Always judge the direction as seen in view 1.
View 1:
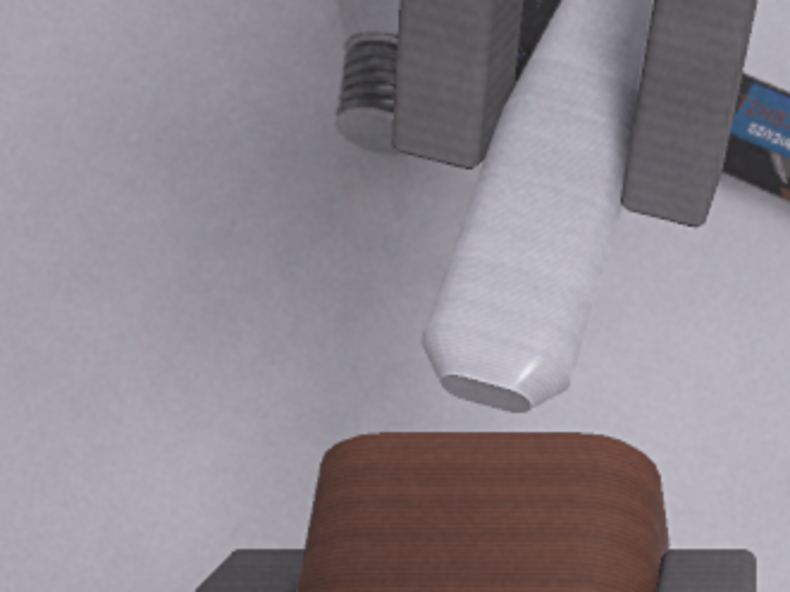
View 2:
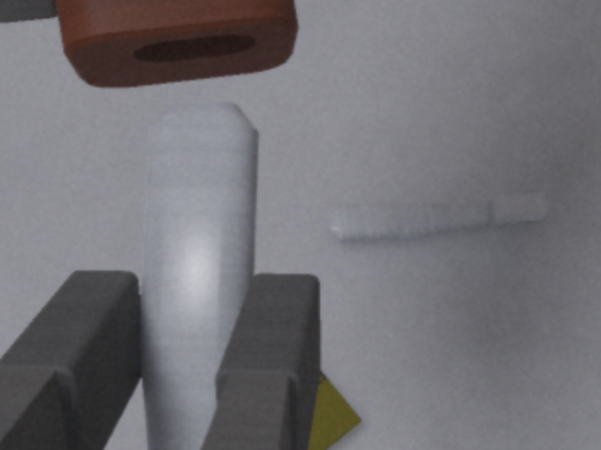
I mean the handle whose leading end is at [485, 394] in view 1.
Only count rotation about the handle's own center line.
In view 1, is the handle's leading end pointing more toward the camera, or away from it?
Toward

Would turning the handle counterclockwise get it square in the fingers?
Yes
